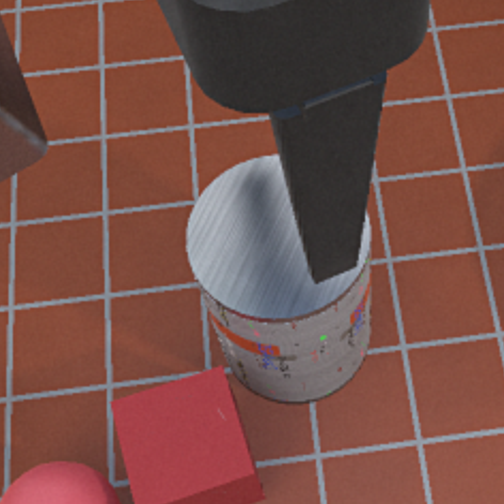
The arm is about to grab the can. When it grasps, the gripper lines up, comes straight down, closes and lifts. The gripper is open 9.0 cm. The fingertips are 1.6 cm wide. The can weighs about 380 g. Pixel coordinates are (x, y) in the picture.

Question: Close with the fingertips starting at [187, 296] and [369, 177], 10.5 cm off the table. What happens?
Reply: It's held firmly, and lifts cleanly.
